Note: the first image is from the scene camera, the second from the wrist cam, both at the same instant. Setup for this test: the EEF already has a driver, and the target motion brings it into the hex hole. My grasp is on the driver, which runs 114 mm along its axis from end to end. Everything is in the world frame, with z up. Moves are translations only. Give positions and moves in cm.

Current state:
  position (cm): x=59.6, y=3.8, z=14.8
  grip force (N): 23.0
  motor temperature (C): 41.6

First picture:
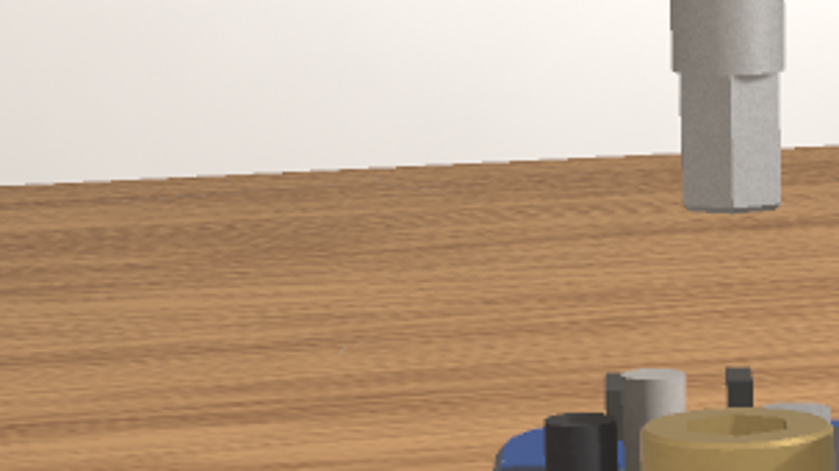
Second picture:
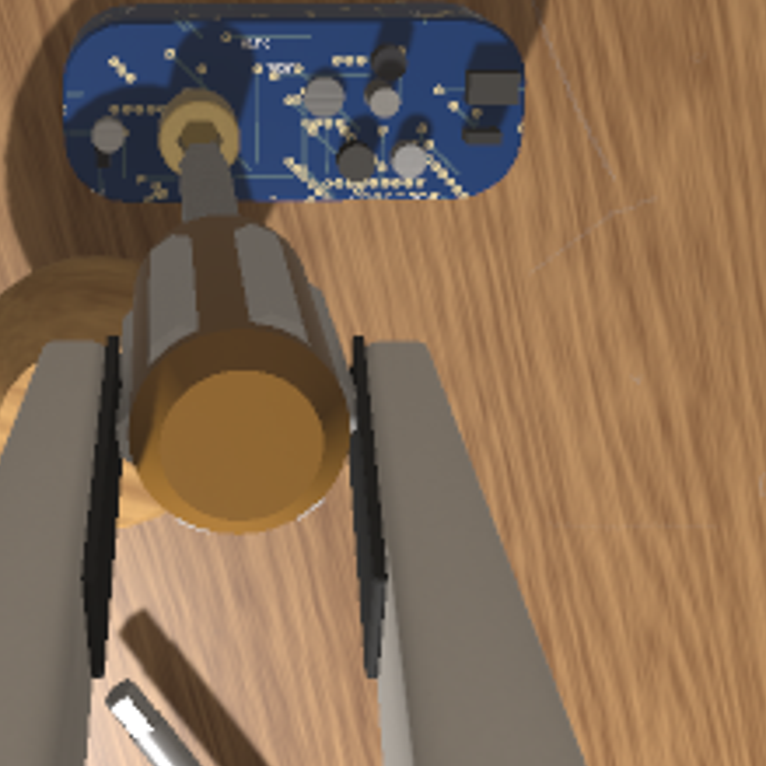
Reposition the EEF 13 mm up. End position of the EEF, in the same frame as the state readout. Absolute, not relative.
x=59.6, y=3.8, z=16.1
